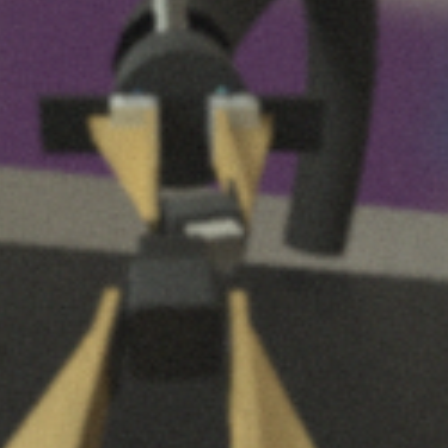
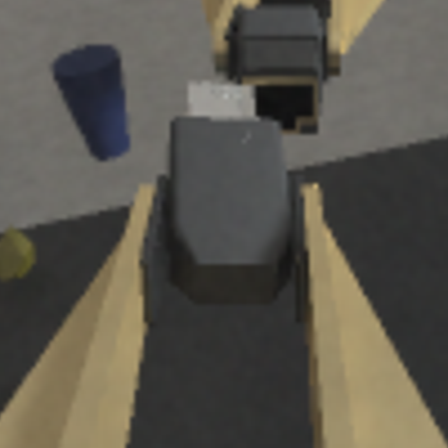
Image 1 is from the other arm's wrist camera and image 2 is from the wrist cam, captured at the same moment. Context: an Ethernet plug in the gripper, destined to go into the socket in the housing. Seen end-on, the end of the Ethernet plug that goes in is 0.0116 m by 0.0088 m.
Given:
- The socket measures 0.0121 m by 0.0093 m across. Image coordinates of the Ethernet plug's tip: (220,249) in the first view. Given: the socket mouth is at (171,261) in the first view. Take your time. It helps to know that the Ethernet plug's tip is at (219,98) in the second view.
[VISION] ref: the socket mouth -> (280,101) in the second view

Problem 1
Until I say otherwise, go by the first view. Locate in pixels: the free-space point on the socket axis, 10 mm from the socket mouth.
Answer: (169,243)

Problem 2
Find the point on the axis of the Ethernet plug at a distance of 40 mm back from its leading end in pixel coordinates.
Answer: (196,218)

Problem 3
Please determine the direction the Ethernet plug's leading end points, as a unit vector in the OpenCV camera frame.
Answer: [0.14, 0.25, -0.96]

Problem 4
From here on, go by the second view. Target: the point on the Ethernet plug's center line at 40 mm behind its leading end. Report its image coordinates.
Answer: (230,242)

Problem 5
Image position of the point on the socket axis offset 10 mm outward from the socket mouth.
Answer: (281,122)

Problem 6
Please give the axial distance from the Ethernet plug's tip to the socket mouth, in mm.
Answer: 2.5 mm

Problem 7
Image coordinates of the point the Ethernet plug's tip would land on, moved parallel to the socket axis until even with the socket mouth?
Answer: (220,93)

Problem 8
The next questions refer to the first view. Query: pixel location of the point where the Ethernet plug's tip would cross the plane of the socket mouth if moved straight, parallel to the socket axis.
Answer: (221,254)

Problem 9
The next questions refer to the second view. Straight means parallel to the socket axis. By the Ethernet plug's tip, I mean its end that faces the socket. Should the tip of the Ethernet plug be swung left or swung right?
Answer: It should be swung right.

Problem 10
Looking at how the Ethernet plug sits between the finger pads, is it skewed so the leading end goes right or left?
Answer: Left

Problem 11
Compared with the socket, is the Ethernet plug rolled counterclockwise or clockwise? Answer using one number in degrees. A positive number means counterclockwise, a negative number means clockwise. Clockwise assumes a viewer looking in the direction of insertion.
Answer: -5

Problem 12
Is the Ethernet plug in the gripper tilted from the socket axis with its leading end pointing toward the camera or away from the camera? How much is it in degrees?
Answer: Toward, 12°

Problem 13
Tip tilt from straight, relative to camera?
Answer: 12° toward the camera.

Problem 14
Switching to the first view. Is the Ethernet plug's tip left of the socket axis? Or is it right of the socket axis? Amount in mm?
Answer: Right, 11.3 mm

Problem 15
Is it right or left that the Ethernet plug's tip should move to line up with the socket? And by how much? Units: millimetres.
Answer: Left, 11.3 mm

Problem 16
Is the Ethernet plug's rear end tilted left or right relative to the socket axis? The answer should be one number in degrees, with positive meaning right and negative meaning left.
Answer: -6

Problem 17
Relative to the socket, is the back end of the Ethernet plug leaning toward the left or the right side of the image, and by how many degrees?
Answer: Toward the left side, 6 degrees
